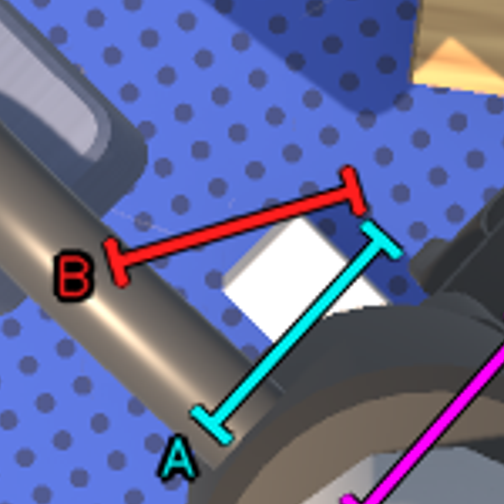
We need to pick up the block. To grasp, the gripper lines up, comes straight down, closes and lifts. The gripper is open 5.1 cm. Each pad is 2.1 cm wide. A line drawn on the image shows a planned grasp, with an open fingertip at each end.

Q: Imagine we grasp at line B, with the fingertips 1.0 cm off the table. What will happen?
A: It slips out as the fingers close.
